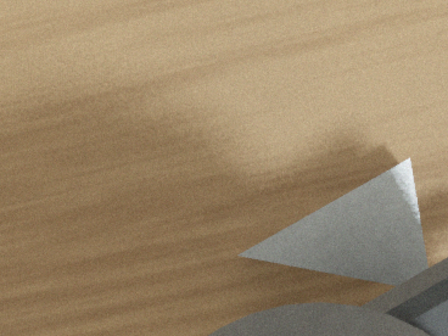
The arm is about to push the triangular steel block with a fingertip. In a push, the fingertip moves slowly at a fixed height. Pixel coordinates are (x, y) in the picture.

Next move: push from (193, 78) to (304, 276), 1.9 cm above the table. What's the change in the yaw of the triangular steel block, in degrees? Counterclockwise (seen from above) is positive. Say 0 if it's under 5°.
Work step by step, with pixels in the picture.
In the picture, it goes mostly down.
The center of mass is at (357, 234).
The push's line passes left of the center of mass.
Pushing down, left of the center of mass, turns it counterclockwise.
Answer: 51
